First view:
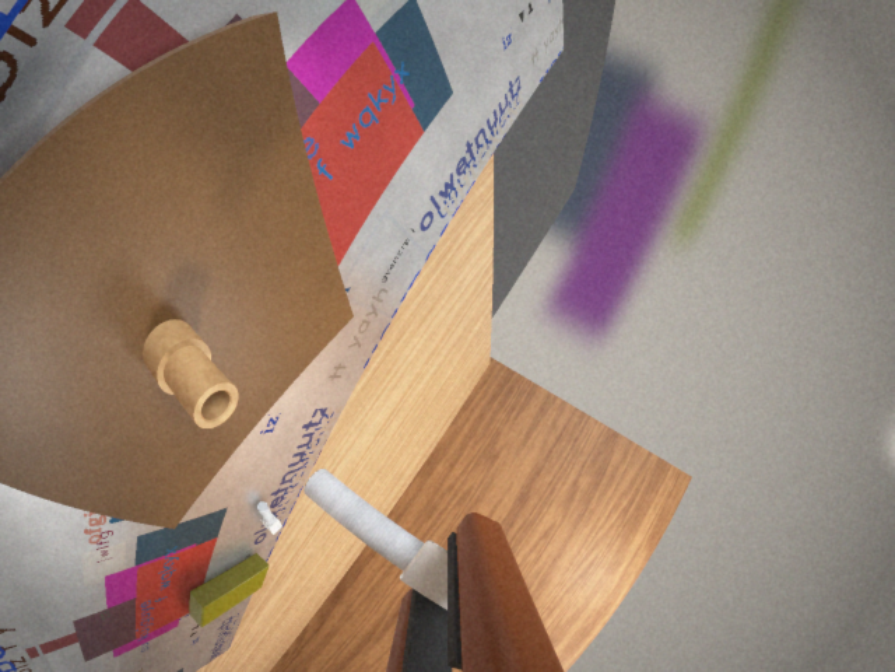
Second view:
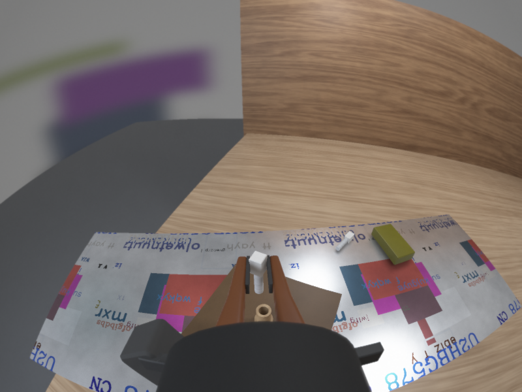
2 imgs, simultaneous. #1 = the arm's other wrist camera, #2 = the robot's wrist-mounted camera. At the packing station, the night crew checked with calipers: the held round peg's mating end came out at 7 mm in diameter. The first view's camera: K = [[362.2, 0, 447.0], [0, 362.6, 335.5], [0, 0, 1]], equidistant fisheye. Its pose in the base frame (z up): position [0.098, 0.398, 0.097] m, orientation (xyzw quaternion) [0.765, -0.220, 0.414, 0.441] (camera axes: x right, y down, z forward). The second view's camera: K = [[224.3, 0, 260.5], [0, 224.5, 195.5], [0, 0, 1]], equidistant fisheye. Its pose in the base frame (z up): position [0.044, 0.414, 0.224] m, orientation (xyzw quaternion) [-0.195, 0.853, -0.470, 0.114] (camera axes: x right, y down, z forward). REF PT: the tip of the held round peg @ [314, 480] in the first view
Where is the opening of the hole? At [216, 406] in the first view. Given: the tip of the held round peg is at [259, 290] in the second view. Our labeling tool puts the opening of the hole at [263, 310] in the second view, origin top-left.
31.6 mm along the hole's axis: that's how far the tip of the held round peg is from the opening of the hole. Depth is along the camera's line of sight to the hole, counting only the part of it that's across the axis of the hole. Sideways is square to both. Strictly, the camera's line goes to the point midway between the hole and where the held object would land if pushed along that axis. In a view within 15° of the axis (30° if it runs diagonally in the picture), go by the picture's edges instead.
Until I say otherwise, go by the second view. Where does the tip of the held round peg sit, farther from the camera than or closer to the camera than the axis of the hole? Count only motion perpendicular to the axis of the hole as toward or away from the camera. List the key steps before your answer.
The second view: leading end at [259, 290], hole at [263, 310]
The first view: leading end at [314, 480], hole at [216, 406]
Let g be the gap along the axis, d the offset away from the second view's camera, and s the offset to the right in the second view
s ≈ -3.6 mm
In the second view it looks 16.3 mm out along the axis: 0.48 g + 0.88 d + 0.02 s = 16.3
In the first view it looks 24.5 mm out along the axis: 0.79 g + 0.5 d + 0.35 s = 24.5
Solving: g = 31.8 mm, d = 1.3 mm
So: Farther

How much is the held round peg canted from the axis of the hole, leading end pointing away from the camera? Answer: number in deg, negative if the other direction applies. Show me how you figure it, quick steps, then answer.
If it were straight, the held round peg would be seen about 34° from end-on
It's seen about 34° from end-on
Its tail end leans 34 - 34 = 0°
So: 0

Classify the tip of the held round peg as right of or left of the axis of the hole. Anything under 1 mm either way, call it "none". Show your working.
Leading end at [259, 290], hole at [263, 310]
Gap along the axis ≈ 31.6 mm
Pushed straight in, it lands at [259, 309]
Its miss has a component of 4.0 px left
Scale that way ≈ 1.11 px/mm
Offset = 4.0 / 1.11 = 3.6 mm
So: Left
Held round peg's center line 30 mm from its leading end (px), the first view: [433, 570]
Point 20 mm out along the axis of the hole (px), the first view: [266, 459]
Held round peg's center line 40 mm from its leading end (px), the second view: [258, 257]
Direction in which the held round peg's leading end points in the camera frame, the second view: [0.01, 0.85, 0.53]
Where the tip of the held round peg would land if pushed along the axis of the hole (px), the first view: [225, 394]

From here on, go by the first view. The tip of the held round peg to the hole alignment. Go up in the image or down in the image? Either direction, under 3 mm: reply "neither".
Down
